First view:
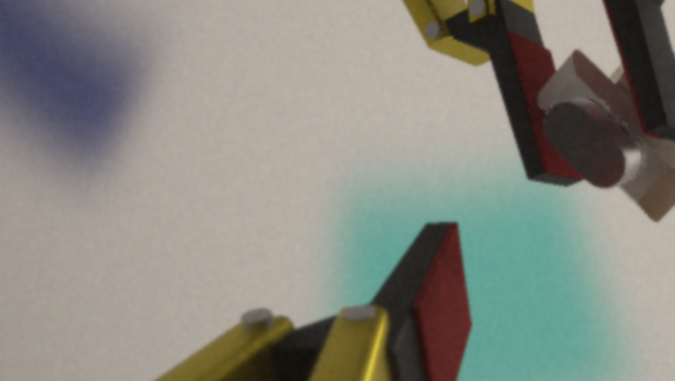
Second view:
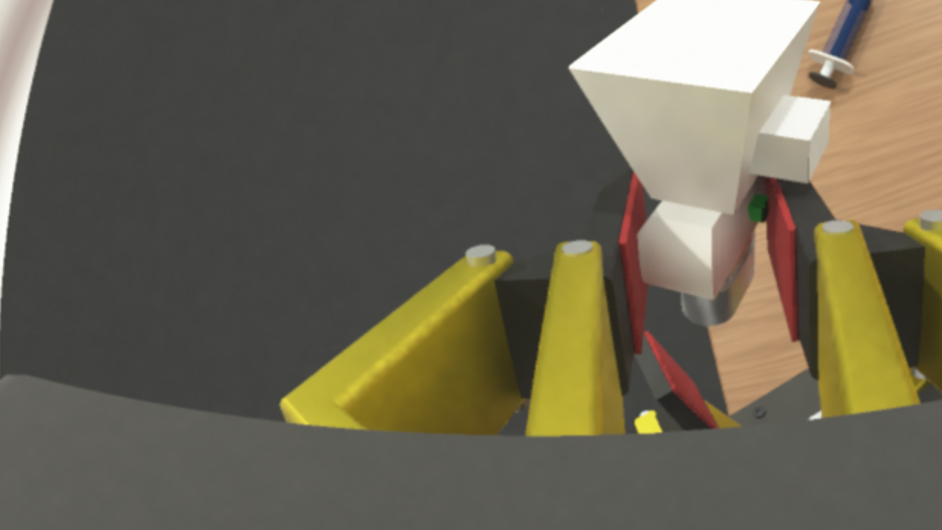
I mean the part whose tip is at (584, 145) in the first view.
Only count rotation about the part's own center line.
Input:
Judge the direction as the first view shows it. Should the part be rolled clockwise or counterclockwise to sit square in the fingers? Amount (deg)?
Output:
clockwise, 25°

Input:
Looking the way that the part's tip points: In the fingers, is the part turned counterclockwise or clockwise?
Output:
clockwise
